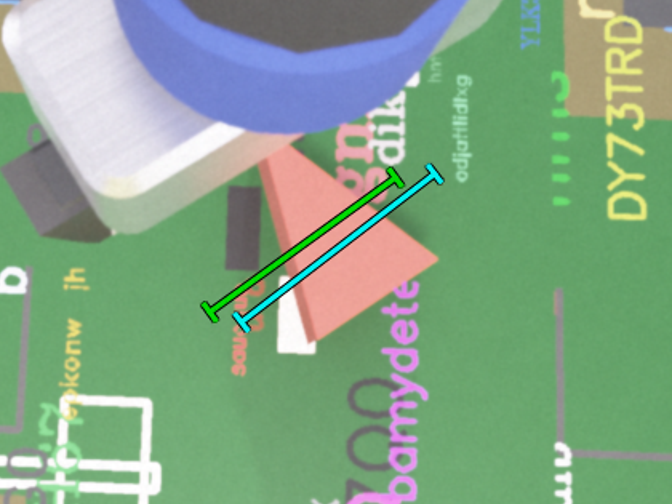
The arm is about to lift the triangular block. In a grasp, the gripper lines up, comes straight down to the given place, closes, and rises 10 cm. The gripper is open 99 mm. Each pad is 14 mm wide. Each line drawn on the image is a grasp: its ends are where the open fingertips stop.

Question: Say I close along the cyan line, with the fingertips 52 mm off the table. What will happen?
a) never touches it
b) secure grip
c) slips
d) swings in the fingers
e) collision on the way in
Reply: a
